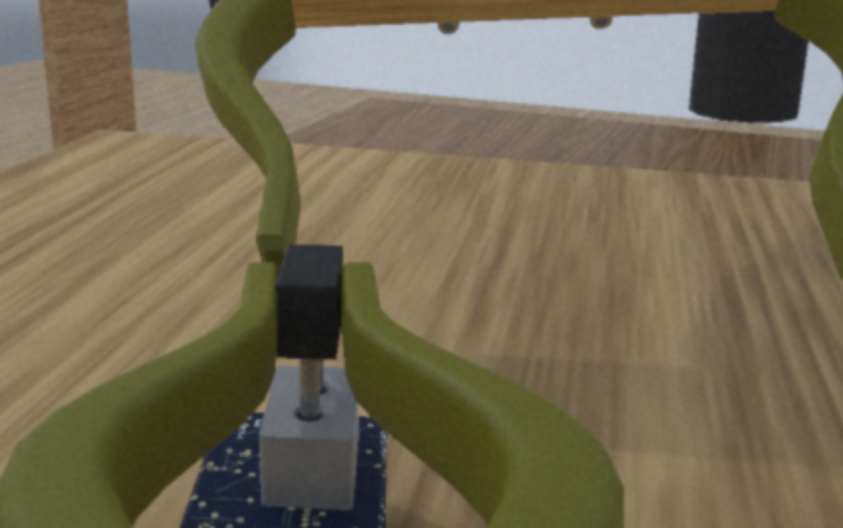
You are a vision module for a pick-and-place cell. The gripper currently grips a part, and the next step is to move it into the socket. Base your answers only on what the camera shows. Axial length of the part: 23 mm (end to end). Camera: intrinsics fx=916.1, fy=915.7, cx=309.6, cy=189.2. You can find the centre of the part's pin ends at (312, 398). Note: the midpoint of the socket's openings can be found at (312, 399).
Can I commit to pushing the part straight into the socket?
Yes. It's lined up and straight, so guide it straight in.
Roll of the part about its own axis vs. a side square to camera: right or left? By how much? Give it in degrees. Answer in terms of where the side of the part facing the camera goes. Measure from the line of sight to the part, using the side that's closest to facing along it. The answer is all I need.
left, 5°
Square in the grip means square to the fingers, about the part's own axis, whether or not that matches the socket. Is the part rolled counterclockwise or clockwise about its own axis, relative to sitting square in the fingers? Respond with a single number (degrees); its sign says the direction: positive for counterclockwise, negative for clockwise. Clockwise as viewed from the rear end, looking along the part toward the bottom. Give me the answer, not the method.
-5
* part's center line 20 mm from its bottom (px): (311, 284)
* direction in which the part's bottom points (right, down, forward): [0.01, 0.95, 0.30]
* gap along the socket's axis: 0 mm
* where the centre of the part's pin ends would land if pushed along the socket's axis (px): (312, 399)
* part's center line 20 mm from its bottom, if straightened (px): (311, 284)
